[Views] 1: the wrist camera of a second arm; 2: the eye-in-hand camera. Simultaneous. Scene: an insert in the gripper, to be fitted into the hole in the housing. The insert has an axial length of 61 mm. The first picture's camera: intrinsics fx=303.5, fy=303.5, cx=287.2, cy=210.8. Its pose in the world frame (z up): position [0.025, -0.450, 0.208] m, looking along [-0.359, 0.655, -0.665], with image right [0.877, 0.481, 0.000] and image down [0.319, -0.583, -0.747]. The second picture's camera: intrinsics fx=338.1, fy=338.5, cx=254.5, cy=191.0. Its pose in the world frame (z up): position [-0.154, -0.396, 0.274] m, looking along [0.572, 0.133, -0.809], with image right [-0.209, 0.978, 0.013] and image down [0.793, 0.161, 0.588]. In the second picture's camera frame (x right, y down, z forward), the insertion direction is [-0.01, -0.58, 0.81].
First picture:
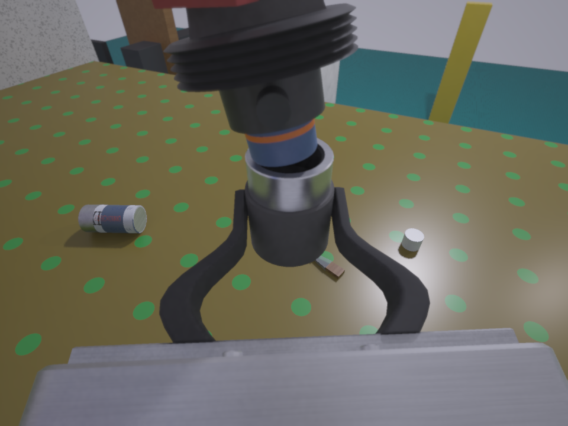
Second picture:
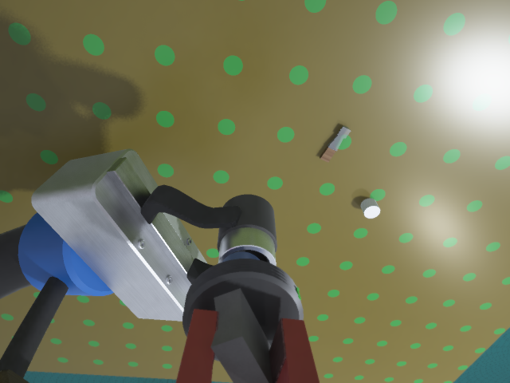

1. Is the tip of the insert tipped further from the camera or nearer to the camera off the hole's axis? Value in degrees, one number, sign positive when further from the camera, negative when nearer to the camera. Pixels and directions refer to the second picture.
+12
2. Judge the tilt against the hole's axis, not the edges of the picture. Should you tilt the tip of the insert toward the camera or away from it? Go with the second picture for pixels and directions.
toward
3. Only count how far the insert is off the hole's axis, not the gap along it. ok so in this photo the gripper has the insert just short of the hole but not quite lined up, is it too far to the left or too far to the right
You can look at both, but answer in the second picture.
too far to the left
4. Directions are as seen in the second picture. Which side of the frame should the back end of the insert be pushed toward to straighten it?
Left
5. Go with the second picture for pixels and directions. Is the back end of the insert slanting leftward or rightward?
It slants rightward.
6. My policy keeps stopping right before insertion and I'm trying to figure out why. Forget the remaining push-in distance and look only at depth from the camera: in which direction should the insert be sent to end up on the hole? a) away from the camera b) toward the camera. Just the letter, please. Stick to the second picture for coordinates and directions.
a
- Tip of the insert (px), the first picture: x=284, y=151
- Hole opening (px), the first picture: x=289, y=153
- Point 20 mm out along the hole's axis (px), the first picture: x=288, y=95
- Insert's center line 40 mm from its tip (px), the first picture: x=255, y=10
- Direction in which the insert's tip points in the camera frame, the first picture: [0.19, 0.80, 0.57]
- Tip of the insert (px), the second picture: x=241, y=269
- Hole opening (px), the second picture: x=247, y=266
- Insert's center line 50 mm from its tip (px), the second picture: x=245, y=348
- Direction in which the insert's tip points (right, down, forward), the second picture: [-0.07, -0.40, 0.91]
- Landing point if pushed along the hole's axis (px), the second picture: x=241, y=265
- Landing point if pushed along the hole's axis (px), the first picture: x=284, y=157
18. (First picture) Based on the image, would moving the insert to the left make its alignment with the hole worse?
Yes
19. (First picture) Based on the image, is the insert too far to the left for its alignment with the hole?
Yes
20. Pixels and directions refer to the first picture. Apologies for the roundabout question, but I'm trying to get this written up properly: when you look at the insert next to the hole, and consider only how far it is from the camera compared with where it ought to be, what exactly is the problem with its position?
It's too close to the camera
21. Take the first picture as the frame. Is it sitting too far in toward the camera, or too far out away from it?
Too far in toward the camera
